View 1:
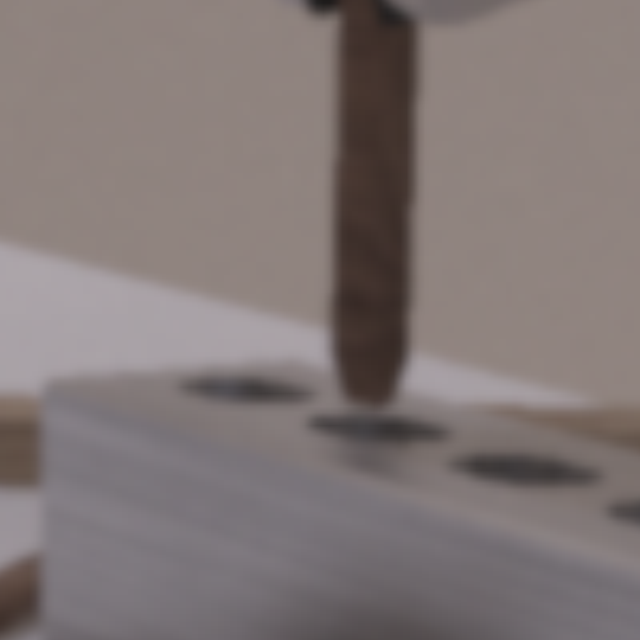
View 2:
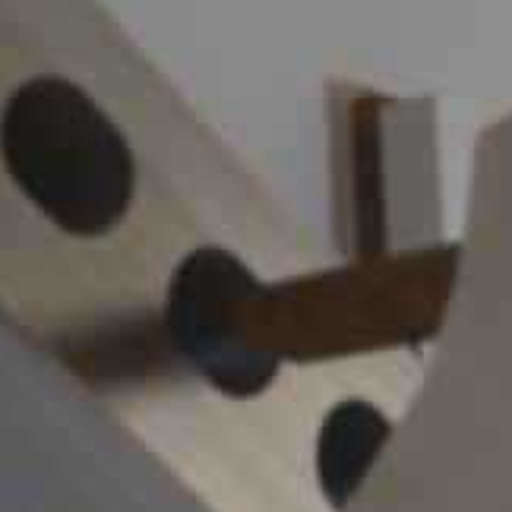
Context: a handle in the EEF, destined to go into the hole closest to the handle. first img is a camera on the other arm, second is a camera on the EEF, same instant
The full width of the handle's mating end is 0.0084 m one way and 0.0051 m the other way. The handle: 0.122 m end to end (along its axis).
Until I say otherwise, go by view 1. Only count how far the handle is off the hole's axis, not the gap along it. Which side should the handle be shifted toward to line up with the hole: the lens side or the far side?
the lens side

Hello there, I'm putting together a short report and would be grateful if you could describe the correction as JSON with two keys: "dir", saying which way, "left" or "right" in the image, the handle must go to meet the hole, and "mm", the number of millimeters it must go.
{"dir": "right", "mm": 1}

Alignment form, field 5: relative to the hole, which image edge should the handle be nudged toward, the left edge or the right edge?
Right edge
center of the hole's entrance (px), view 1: [378, 428]
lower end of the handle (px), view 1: [368, 403]
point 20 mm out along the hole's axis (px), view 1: [385, 198]
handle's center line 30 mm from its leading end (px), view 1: [377, 55]
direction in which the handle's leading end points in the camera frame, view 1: [-0.04, 0.96, 0.28]
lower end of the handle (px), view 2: [255, 330]
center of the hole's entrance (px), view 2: [227, 322]
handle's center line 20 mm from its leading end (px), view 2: [431, 294]
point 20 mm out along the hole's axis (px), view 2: [401, 285]
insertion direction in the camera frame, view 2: [-0.82, 0.25, 0.51]
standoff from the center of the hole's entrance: 0.002 m
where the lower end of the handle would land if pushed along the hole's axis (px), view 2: [239, 333]
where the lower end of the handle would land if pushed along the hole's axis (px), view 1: [367, 425]
